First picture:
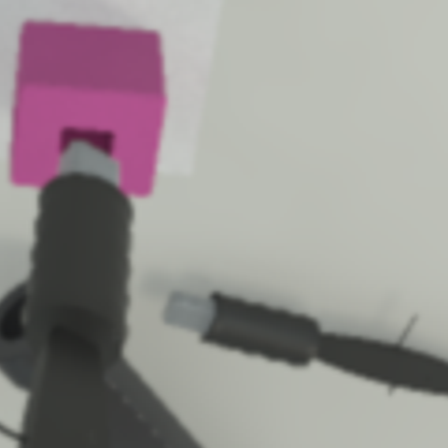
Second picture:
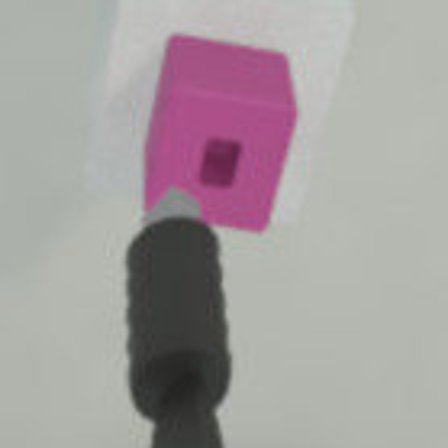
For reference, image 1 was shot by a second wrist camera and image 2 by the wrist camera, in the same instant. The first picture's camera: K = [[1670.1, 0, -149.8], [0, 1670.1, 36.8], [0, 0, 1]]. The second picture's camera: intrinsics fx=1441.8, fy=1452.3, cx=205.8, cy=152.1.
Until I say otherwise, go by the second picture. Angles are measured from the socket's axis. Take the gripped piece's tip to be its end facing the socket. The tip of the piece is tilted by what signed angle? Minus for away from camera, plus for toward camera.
+4°

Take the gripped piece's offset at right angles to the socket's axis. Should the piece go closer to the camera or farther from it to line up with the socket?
Farther

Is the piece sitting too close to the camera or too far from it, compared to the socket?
Too close

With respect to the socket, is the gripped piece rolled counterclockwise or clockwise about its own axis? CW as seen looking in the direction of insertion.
Clockwise

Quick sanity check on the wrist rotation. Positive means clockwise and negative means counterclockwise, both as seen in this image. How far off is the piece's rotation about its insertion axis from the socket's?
27°
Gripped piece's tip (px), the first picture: [89, 161]
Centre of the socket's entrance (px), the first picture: [86, 143]
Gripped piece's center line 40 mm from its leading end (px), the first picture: [65, 433]
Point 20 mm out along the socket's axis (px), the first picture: [88, 251]
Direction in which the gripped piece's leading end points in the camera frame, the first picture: [0.17, -0.56, 0.81]
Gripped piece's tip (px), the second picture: [169, 211]
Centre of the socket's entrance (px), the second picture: [219, 163]
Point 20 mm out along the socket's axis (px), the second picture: [227, 260]
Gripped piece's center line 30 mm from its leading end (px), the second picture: [181, 404]
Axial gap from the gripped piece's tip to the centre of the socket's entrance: 12 mm
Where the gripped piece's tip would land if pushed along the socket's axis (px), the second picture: [169, 157]
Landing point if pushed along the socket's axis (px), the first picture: [88, 102]
